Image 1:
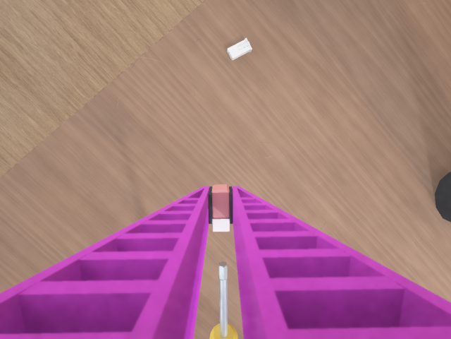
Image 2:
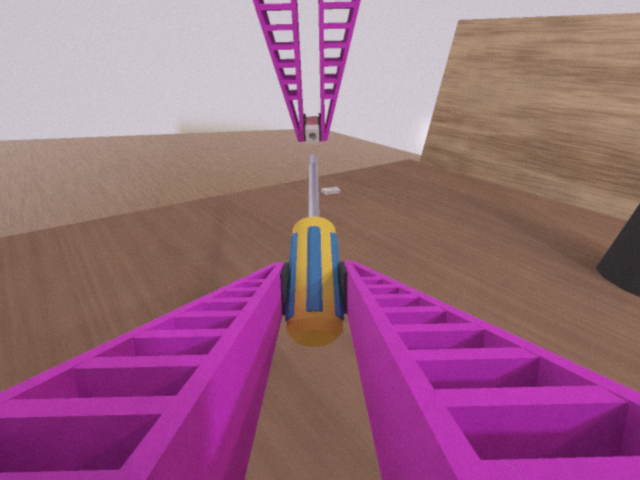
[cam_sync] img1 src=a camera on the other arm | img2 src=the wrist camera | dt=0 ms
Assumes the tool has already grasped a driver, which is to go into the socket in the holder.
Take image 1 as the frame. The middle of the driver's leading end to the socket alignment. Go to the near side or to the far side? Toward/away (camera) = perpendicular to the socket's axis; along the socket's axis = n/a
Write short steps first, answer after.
Image 1: tip at [222, 264], socket at [221, 226]
Image 2: tip at [313, 157], socket at [312, 136]
Let g be the gap along the axis, d the offset away from image 1's camera, and s the offset to the right in image 1
s ≈ 0.6 mm
In image 1 it looks 22.1 mm out along the axis: 0.85 g - 0.53 d = 22.1
In image 2 it looks 12.5 mm out along the axis: 0.42 g + 0.91 d - 0.02 s = 12.5
Solving: g = 26.8 mm, d = 1.4 mm
So: Near side
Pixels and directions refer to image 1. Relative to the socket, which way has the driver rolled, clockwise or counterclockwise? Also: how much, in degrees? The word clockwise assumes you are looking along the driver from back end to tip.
Hard to tell from this view: probably between 29° clockwise and 2° counterclockwise. I'd look again from closer, or from another side.
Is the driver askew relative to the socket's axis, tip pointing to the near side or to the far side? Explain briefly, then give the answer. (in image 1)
Tip at [222, 264]
50 mm back along its center line: [223, 321]
If it were straight, that would be at [223, 324]
The difference has a component of 3.0 px to the far side
At about 1.48 px/mm, that's 3.0 / 1.48 = 2.0 mm
Its back end leans asin(2.0 / 50) = 2° that way, so its tip points to the near side
So: Near side
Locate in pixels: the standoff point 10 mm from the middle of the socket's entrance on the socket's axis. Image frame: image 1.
[221, 241]
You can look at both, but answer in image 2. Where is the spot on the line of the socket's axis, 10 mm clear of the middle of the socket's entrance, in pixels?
[312, 143]
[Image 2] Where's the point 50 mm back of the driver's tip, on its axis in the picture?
[313, 210]
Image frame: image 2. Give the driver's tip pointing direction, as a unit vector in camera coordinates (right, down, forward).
[-0.02, -0.73, 0.68]
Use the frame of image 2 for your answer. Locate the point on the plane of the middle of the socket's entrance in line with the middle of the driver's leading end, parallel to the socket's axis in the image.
[313, 138]
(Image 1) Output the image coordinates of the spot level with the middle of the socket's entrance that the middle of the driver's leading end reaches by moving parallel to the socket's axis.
[222, 225]
